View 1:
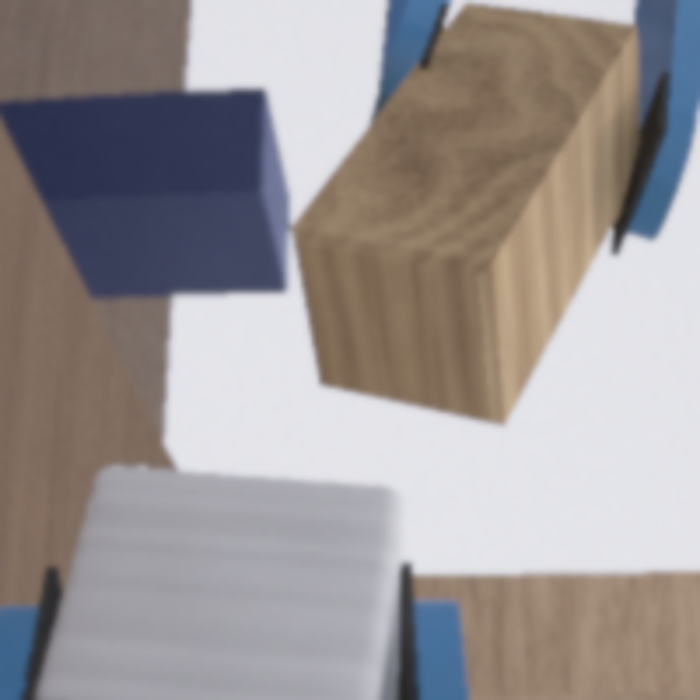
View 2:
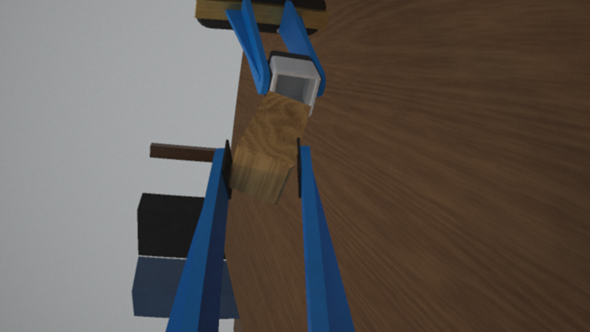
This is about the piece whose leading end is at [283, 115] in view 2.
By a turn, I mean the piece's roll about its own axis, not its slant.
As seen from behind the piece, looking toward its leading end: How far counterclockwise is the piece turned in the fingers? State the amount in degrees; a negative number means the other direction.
-19

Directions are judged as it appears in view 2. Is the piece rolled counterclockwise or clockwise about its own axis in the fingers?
clockwise
